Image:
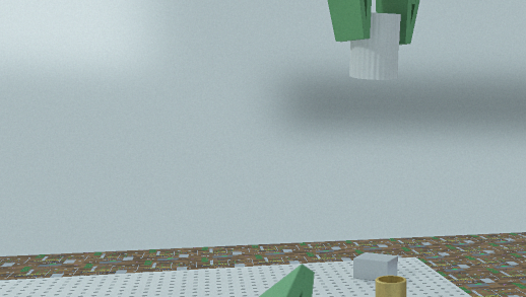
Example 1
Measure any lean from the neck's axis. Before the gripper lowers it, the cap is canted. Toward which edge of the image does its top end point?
Right

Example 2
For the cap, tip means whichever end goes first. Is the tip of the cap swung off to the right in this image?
No.

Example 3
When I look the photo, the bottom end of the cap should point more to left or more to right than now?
right

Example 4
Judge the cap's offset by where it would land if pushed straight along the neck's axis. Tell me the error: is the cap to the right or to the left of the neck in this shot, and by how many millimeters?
To the left, 8.3 millimeters

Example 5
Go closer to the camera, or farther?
Closer.

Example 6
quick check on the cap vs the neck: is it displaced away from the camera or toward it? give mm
away from the camera, 10.5 mm

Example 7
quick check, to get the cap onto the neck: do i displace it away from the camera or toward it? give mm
toward the camera, 10.5 mm

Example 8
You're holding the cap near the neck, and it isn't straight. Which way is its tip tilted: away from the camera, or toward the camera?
away
